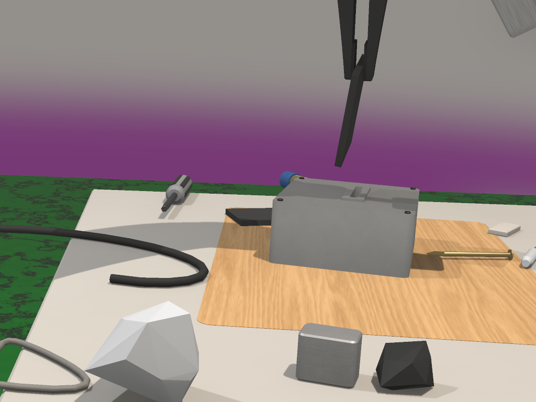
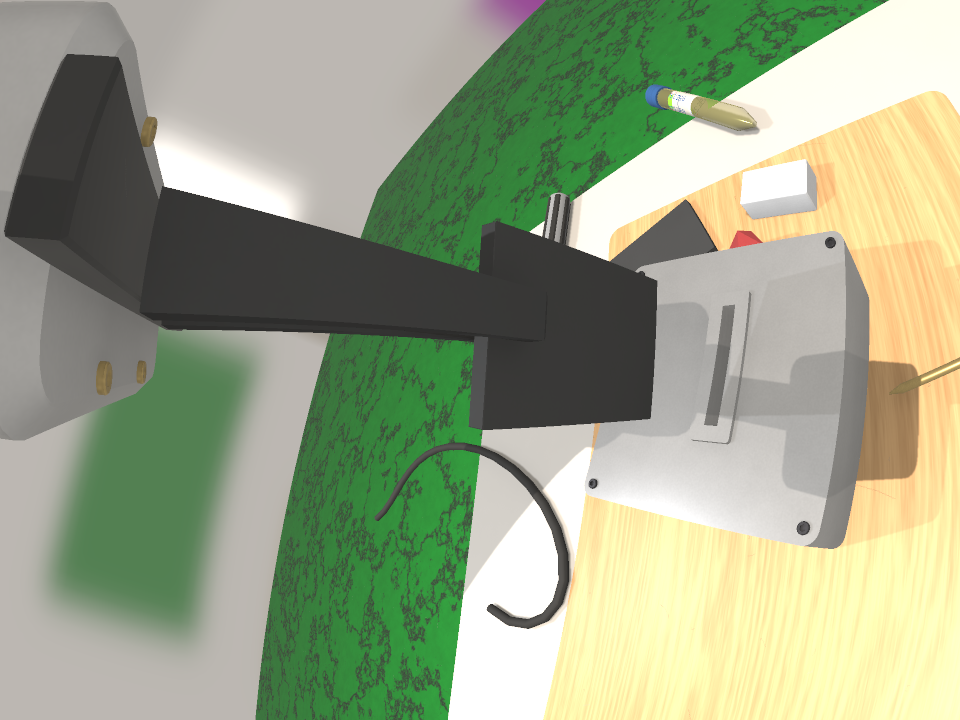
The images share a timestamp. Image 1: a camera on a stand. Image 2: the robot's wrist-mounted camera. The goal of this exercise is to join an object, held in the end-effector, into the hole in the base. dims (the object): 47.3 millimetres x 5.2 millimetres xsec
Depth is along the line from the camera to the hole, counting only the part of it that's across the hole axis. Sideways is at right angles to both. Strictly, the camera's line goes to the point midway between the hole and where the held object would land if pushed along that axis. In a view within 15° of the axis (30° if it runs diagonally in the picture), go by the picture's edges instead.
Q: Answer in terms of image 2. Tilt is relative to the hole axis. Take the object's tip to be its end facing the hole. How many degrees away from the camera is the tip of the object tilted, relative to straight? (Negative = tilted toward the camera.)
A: 15°
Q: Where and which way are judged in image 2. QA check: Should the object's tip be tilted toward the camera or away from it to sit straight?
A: The tip should be tilted 15° toward the camera.
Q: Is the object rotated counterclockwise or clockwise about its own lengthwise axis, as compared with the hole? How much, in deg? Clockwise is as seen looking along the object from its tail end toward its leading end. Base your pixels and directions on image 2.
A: clockwise, 1°
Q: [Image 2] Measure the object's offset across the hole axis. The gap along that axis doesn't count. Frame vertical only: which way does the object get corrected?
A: Toward the top
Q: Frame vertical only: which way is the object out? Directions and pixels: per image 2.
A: Toward the bottom
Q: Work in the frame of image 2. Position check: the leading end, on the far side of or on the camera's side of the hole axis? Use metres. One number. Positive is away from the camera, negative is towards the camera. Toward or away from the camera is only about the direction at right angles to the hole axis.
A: 0.0079
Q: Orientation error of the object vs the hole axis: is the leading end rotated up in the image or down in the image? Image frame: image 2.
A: up
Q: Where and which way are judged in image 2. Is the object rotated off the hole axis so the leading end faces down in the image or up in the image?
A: up
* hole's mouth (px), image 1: (356, 191)
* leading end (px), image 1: (343, 154)
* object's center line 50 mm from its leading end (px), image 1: (354, 95)
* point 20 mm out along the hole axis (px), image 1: (358, 166)
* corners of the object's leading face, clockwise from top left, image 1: (345, 141), (351, 142), (340, 167), (334, 166)
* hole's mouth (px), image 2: (721, 363)
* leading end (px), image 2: (649, 349)
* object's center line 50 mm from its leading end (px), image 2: (554, 334)
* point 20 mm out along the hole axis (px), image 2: (695, 343)
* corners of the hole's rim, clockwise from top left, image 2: (722, 305), (735, 304), (717, 426), (703, 425)
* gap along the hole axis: 0.0298 m
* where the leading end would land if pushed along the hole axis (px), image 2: (691, 377)
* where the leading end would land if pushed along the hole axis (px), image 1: (340, 191)
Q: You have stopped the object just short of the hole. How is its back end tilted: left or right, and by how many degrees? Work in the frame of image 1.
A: Right, 6°
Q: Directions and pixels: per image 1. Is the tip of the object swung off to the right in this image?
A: No.
